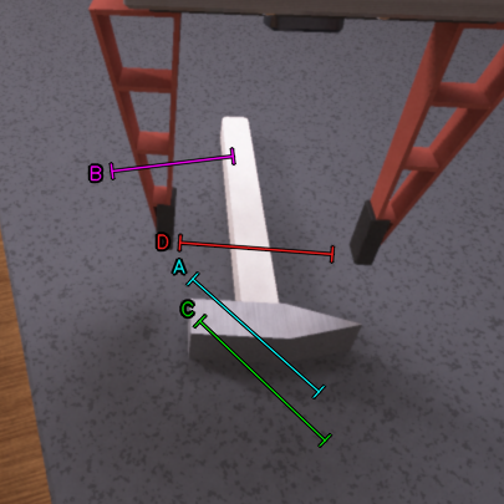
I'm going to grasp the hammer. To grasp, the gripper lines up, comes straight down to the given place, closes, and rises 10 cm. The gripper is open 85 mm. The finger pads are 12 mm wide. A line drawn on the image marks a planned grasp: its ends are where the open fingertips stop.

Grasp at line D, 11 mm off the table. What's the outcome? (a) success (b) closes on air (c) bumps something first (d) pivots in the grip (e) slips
a
